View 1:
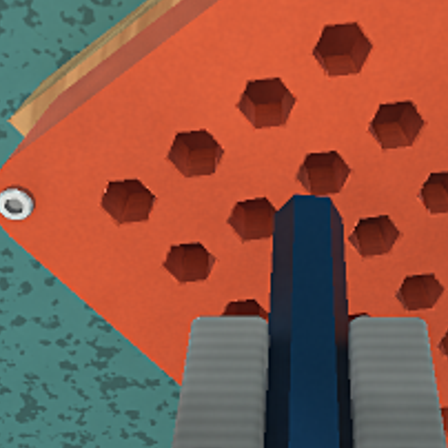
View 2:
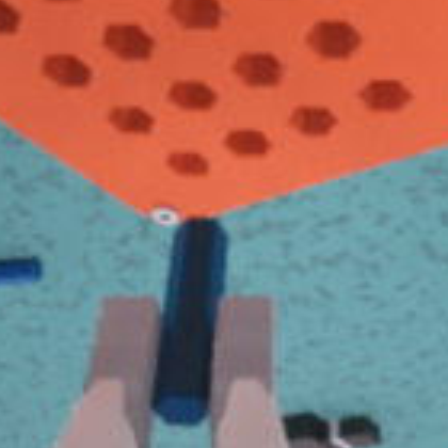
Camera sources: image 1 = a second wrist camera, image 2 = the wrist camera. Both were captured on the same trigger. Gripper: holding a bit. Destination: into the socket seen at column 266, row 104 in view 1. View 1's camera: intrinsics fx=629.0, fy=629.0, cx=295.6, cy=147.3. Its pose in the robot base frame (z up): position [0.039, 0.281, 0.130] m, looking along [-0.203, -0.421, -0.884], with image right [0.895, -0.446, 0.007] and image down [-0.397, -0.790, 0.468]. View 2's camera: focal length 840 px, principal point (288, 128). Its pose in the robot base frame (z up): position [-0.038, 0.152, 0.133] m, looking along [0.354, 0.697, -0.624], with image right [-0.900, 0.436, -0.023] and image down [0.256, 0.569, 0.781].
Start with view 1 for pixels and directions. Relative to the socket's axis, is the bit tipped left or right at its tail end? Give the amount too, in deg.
left, 6.1°
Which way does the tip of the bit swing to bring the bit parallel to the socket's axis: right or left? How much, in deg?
left, 6.1°
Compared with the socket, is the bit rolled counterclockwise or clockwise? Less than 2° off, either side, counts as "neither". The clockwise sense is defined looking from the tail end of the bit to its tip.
clockwise
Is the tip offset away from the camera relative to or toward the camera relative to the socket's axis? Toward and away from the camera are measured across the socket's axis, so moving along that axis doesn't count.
away
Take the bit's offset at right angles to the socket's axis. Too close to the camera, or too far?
Too far.
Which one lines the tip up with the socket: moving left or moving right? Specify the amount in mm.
left, 3.7 mm
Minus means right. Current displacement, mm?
-3.7 mm
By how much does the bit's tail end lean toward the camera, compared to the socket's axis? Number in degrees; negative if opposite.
-14.6
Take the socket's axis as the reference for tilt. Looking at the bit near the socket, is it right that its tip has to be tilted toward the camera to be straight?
No
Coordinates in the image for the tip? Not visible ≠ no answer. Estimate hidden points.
(308, 213)
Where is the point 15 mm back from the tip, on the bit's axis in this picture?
(308, 321)
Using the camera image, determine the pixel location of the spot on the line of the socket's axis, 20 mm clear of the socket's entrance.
(271, 167)
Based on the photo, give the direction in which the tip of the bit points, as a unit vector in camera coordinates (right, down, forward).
[0.01, -0.65, 0.76]
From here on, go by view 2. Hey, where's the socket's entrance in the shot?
(247, 144)
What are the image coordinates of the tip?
(201, 231)
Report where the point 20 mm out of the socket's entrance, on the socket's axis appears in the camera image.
(232, 249)
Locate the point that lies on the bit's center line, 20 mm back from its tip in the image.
(189, 341)
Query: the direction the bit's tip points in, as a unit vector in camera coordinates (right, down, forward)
[0.00, -0.63, 0.78]
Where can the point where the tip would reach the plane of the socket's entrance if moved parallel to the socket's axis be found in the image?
(220, 121)
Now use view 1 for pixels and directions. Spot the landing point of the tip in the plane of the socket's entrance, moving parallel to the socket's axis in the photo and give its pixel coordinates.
(296, 142)
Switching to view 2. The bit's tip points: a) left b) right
a
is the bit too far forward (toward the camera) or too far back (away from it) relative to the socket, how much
too far forward, 5.5 mm
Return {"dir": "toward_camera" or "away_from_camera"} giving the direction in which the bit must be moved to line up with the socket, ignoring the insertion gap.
{"dir": "away_from_camera"}
